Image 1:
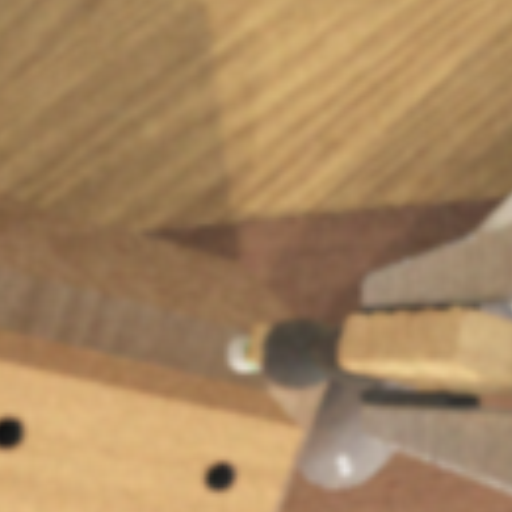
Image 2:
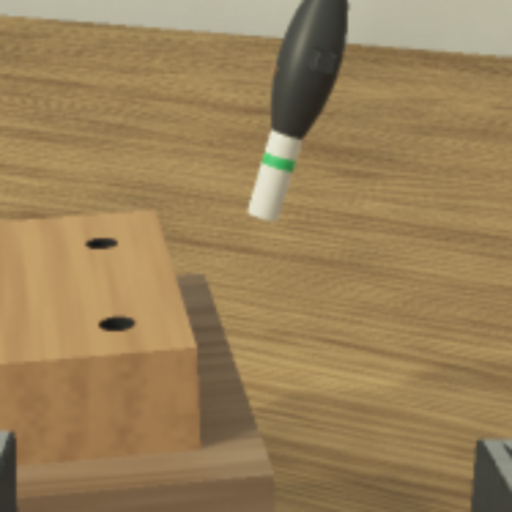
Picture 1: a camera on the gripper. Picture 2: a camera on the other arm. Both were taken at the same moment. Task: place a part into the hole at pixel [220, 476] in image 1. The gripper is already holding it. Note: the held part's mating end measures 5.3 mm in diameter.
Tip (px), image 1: [243, 353]
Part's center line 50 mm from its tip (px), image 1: [360, 353]
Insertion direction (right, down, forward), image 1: [-0.36, -0.33, 0.87]
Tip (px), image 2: [262, 216]
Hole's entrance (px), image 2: [116, 323]
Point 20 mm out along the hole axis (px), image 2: [109, 206]
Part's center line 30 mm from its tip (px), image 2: [316, 37]
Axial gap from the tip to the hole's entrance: 13.2 mm
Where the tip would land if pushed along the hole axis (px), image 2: [264, 289]
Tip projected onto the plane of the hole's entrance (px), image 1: [219, 327]
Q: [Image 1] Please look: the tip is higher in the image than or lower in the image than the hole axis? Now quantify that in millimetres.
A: Higher, 27.4 mm
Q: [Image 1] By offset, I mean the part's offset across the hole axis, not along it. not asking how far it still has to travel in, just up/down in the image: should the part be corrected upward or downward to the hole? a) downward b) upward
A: a
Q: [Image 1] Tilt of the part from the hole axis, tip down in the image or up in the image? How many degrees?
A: Down, 19°
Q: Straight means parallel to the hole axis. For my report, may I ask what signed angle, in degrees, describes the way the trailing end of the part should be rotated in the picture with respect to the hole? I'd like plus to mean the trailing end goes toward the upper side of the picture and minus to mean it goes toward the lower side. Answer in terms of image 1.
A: -19°
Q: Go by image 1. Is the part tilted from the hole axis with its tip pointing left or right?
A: Left
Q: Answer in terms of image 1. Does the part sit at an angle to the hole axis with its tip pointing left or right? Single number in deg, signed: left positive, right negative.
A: +2
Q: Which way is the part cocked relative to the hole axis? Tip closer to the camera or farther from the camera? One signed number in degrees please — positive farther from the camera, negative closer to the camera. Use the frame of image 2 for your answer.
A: -8
